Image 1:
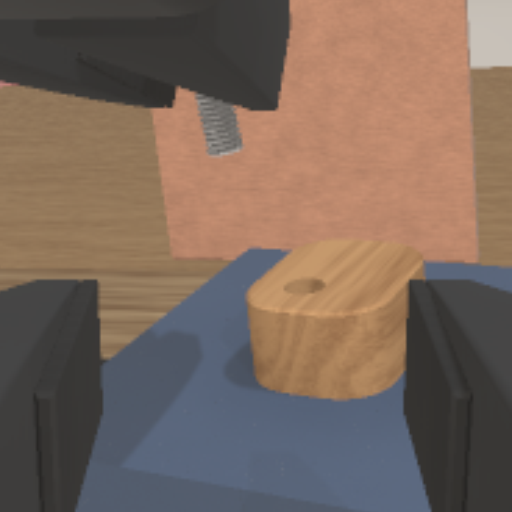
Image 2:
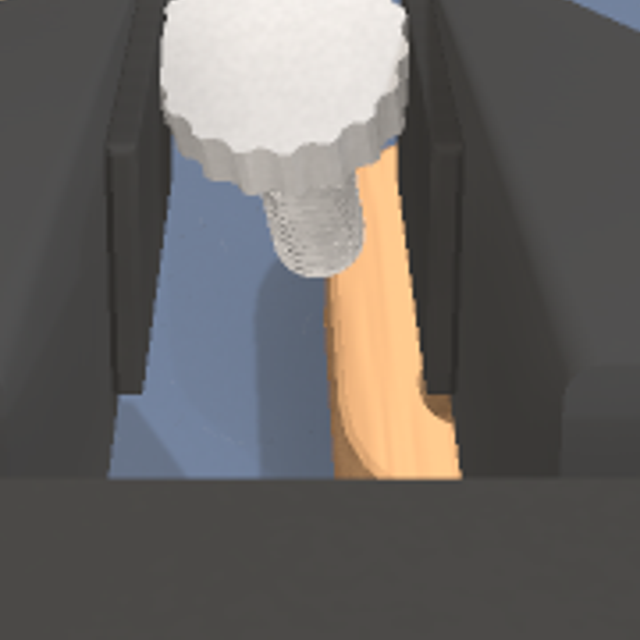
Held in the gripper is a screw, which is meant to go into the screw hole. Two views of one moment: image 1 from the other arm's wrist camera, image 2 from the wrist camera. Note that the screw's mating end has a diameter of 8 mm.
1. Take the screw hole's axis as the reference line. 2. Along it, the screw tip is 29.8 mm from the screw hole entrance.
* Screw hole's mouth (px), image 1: (304, 286)
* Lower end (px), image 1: (226, 151)
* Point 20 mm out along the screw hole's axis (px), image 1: (295, 197)
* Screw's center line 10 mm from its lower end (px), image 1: (215, 105)
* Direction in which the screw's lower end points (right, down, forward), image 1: [0.22, 0.94, 0.26]
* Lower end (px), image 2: (320, 238)
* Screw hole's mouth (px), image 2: (462, 384)
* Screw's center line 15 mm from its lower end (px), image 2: (299, 140)
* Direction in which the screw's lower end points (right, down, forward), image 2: [0.12, 0.67, 0.73]
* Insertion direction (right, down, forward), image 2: [0.00, 0.68, 0.73]
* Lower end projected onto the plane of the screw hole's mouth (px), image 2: (315, 399)
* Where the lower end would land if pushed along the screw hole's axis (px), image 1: (241, 282)
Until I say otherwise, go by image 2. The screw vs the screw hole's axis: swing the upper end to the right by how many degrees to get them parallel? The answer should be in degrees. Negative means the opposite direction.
7
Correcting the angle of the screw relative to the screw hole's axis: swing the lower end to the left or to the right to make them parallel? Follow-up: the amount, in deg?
Left, 7°
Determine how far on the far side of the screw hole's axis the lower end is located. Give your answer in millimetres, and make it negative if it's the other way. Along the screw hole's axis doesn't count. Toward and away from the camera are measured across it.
-3
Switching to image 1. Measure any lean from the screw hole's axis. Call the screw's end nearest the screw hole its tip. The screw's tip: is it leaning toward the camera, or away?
toward
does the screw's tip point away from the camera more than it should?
no
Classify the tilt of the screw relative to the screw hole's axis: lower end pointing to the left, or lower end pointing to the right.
Right
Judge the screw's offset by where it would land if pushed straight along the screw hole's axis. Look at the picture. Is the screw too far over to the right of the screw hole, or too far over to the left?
left
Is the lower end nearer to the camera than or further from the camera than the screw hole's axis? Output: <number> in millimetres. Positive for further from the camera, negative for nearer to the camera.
6
